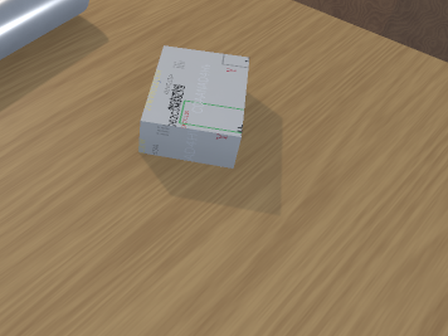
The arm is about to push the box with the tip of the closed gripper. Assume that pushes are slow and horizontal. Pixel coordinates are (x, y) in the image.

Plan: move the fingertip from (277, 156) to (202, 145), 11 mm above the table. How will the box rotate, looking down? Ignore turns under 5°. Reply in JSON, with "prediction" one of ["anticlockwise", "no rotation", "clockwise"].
{"prediction": "clockwise"}
